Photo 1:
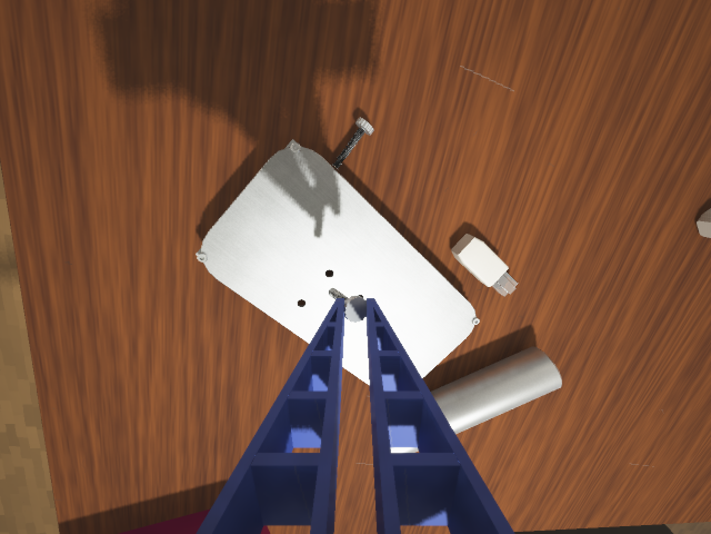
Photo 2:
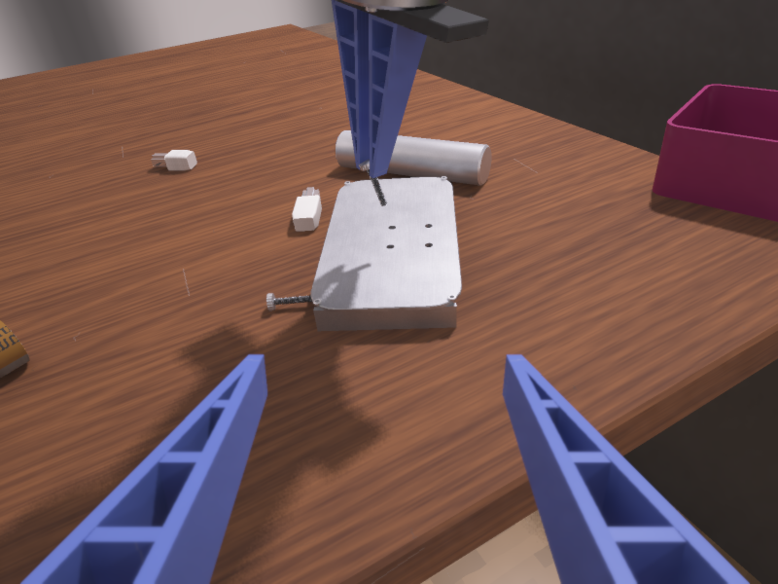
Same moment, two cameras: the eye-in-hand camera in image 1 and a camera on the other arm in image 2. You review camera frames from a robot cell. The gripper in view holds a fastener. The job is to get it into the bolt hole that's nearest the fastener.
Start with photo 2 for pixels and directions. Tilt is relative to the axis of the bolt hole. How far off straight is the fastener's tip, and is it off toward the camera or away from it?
9°, toward the camera
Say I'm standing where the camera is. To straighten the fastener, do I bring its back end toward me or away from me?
Toward
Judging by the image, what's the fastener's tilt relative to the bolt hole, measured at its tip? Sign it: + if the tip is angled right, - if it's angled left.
16°
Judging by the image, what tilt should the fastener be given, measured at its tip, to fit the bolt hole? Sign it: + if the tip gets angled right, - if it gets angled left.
-16°
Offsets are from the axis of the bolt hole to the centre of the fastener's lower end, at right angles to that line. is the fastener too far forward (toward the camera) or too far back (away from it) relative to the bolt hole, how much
too far forward, 1.8 mm
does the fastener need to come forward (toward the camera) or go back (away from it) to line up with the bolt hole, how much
back, 1.8 mm
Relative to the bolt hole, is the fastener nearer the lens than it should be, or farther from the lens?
Nearer
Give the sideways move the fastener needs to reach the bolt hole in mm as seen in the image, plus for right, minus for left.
+1.1 mm
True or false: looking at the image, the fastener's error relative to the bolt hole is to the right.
False
